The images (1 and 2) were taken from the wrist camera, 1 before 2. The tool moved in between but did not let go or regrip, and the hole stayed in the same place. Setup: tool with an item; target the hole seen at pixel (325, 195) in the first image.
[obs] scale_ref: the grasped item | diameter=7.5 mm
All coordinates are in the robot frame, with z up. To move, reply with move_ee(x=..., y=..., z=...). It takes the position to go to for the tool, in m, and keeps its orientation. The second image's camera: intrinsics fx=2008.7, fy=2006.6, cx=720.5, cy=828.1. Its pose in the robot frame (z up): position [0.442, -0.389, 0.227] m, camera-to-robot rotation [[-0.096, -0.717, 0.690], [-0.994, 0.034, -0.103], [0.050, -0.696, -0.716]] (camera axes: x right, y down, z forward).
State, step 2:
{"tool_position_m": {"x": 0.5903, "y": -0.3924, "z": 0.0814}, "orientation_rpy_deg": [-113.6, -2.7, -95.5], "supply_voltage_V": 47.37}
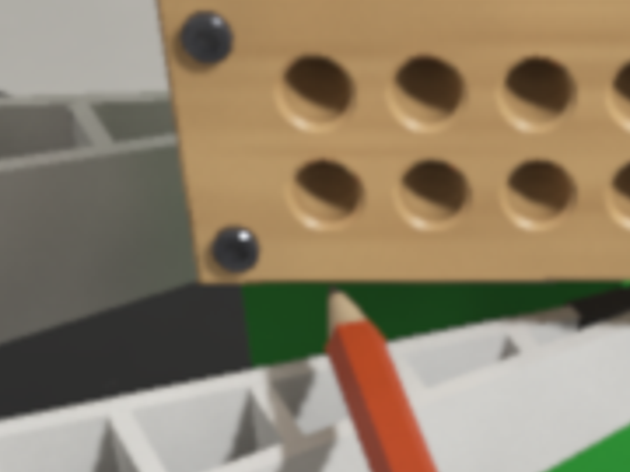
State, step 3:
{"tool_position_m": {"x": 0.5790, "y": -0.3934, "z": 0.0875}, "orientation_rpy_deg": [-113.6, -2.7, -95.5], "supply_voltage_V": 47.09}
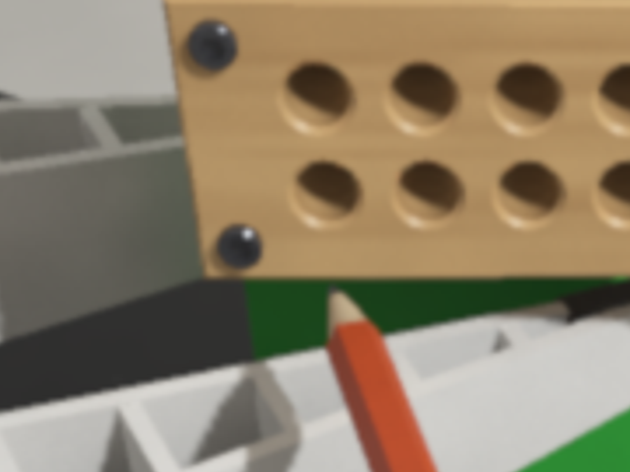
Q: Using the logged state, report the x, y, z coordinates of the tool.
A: {"x": 0.5790, "y": -0.3934, "z": 0.0875}

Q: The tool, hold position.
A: move_ee(x=0.5790, y=-0.3934, z=0.0875)
